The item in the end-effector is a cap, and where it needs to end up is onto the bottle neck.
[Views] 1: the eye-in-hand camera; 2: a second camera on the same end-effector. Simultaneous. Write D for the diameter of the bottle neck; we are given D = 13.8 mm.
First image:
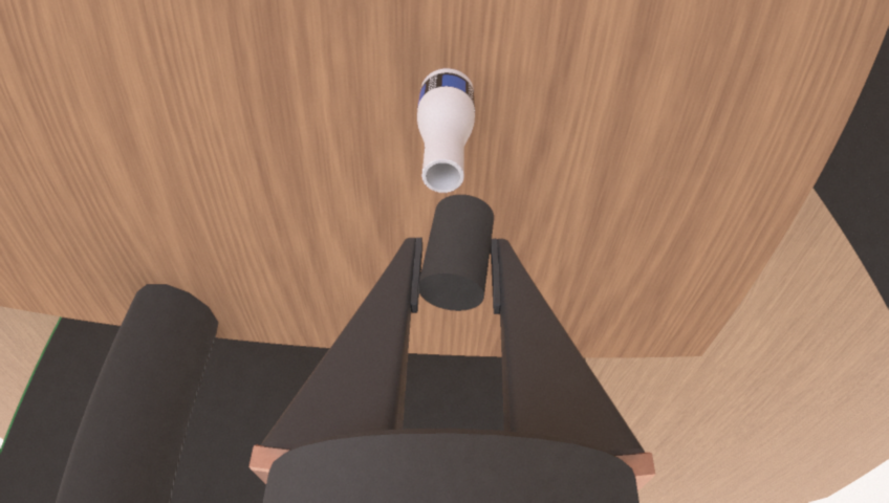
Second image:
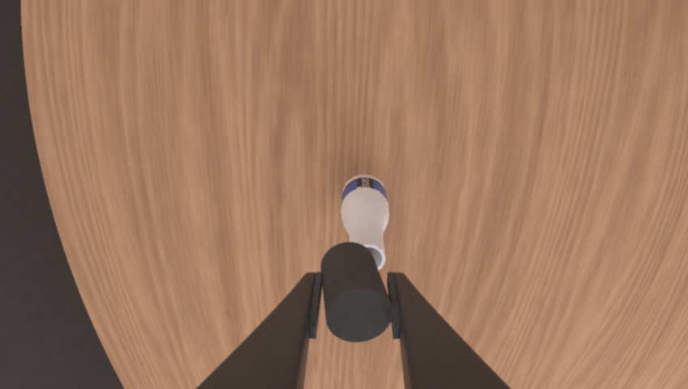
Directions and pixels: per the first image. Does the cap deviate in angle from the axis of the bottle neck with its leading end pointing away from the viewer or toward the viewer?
Toward
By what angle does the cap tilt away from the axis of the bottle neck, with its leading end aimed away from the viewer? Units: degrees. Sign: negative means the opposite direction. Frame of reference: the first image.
-6
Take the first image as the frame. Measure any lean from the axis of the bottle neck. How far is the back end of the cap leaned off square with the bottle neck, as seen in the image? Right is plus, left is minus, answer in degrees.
-7°
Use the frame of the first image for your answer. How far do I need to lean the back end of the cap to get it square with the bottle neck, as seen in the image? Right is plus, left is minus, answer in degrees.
7°
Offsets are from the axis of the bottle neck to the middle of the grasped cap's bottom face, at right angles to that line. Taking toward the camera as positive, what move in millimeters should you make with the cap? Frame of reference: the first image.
5.5 mm
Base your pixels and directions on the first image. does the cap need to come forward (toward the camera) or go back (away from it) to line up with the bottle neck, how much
forward, 5.5 mm
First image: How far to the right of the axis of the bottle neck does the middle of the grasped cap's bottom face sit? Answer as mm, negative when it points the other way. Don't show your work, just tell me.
7.3
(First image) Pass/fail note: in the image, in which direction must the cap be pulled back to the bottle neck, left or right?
Left
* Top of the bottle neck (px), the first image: (442, 176)
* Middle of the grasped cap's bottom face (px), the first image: (464, 214)
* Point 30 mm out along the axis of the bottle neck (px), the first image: (439, 240)
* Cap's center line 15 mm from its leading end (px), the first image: (458, 251)
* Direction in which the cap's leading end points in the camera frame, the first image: [0.15, -0.78, 0.61]
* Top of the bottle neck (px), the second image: (367, 259)
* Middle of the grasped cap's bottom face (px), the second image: (347, 266)
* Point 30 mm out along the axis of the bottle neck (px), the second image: (369, 311)
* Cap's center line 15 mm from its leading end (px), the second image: (353, 288)
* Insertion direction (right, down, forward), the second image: [0.03, -0.41, 0.91]
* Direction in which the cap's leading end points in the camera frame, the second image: [-0.10, -0.30, 0.95]
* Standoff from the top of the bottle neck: 12.4 mm
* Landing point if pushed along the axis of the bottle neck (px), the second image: (348, 247)
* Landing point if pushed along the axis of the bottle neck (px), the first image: (464, 190)
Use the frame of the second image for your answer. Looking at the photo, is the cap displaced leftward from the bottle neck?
Yes
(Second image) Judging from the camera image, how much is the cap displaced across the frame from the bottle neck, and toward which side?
7.1 mm toward the left
